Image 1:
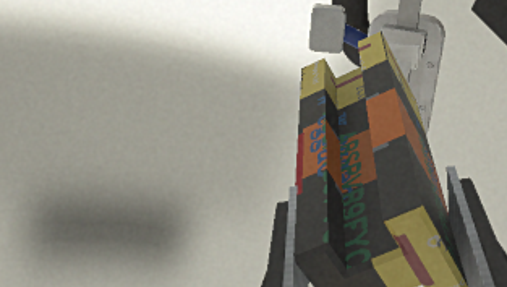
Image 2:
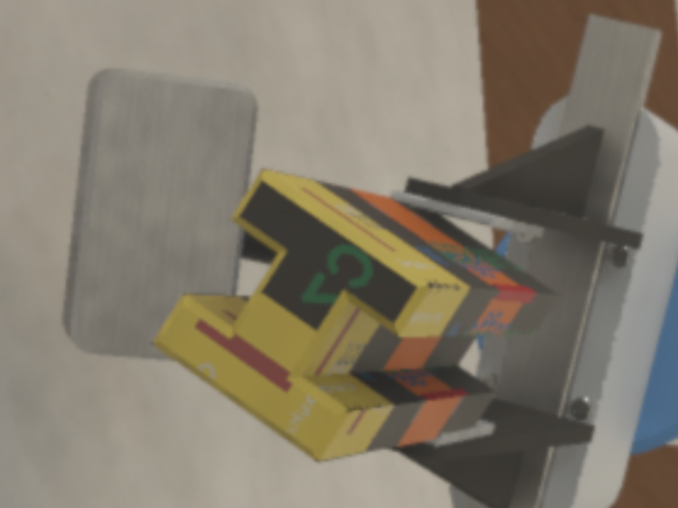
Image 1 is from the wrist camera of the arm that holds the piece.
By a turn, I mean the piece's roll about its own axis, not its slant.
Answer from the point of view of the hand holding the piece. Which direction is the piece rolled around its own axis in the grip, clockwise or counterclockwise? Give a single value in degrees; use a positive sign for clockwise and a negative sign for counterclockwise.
-19
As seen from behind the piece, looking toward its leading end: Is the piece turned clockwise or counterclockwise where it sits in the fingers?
counterclockwise
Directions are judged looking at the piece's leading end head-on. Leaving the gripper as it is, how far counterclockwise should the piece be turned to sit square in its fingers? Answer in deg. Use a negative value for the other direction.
19
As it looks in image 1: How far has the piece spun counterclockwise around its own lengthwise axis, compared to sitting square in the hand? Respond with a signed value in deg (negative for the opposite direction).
19
